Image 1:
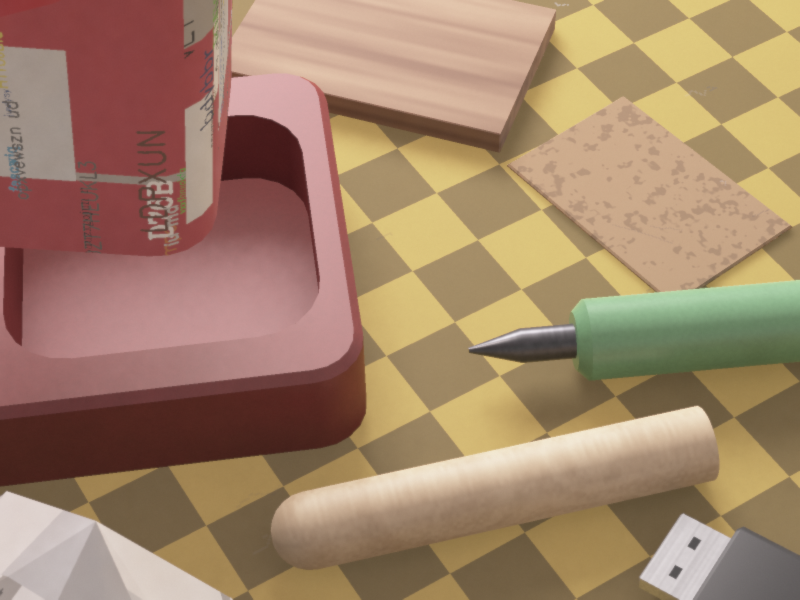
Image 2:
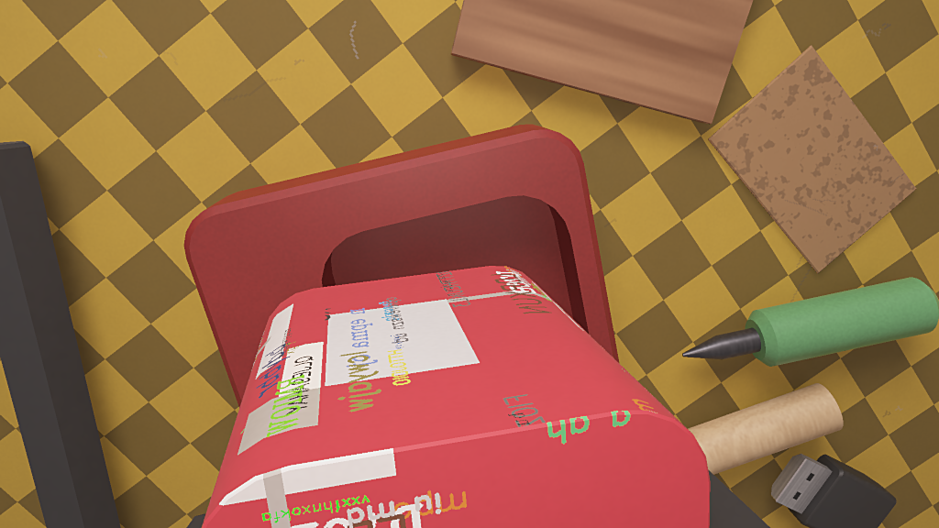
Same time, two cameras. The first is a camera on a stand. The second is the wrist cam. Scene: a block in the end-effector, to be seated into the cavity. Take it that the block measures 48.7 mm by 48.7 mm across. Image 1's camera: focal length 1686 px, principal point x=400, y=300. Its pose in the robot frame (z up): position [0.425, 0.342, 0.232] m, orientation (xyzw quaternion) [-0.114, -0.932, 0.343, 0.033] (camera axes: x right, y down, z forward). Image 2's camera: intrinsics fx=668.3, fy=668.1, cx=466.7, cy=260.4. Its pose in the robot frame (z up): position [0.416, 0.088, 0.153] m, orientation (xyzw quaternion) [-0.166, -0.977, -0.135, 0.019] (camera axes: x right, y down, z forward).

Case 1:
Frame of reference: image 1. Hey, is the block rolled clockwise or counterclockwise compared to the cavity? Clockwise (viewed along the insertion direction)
clockwise

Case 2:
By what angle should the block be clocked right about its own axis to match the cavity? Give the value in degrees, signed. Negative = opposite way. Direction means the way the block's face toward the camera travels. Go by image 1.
8.2

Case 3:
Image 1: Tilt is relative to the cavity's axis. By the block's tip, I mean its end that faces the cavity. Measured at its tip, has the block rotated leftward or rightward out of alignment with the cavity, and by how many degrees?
Leftward, 5.8°

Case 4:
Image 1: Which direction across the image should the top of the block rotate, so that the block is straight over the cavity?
Left

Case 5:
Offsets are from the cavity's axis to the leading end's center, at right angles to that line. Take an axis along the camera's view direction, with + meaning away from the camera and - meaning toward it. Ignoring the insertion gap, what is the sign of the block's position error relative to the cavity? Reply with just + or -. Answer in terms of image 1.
-

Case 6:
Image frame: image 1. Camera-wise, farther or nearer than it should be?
Nearer
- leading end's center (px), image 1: x=71, y=138
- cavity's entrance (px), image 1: x=158, y=229
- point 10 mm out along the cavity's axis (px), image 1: x=151, y=188
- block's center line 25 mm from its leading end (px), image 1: x=60, y=16
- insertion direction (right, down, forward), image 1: [0.02, 0.65, 0.76]
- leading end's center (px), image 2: x=417, y=407
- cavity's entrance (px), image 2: x=463, y=331
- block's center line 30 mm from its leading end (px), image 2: x=442, y=507
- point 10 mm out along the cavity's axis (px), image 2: x=467, y=349
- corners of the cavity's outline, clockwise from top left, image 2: x=308, y=244, x=560, y=183, x=603, y=410, x=375, y=466
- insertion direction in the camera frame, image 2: [-0.08, -0.26, 0.96]
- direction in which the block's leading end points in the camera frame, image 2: [-0.18, -0.24, 0.95]
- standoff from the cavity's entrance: 25 mm
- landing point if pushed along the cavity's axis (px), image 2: x=416, y=352
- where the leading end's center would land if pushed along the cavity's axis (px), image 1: x=95, y=244
